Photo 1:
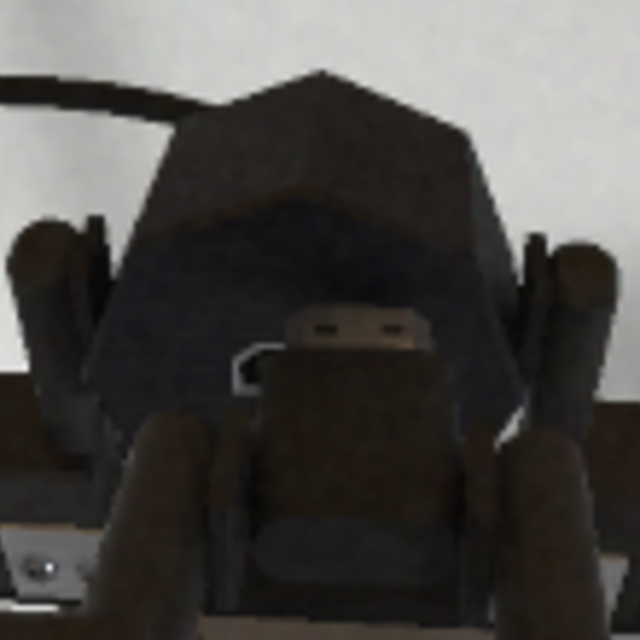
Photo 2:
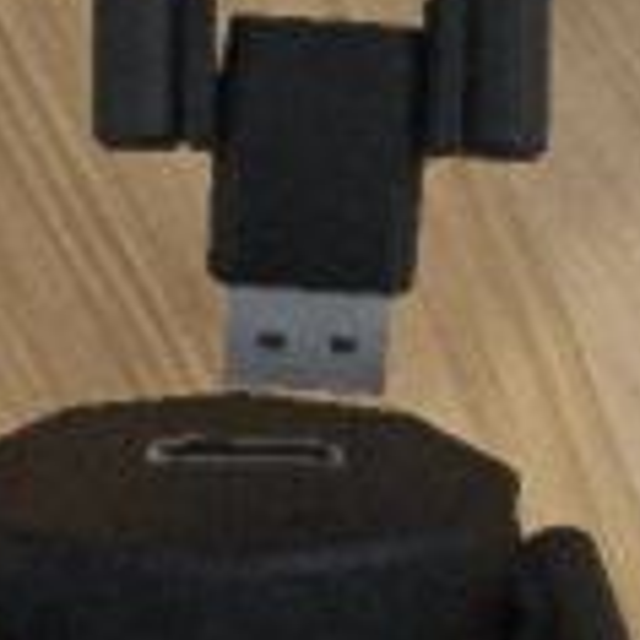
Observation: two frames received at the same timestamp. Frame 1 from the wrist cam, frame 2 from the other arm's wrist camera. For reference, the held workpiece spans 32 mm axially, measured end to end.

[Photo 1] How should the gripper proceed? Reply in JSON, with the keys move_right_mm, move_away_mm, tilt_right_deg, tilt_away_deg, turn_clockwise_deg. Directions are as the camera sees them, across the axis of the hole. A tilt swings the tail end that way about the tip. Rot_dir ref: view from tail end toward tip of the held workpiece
{"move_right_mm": -4.3, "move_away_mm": 8.6, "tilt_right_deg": -2, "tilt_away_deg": 0, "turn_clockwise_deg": 0}
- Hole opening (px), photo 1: [309, 370]
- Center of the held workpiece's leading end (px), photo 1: [358, 324]
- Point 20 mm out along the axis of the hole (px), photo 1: [293, 497]
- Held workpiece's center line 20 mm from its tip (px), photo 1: [357, 455]
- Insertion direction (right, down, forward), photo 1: [0.04, -0.67, 0.74]
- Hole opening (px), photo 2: [245, 449]
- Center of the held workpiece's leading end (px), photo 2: [303, 384]
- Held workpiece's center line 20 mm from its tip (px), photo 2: [318, 158]
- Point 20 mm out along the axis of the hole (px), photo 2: [248, 208]
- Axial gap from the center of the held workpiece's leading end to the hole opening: 4 mm
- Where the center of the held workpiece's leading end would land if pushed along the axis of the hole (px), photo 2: [302, 424]
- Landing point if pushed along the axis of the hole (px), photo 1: [360, 304]
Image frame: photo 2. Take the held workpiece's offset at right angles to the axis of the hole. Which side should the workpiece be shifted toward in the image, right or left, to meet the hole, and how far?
Left, 5 mm
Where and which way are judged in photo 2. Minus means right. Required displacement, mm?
5 mm
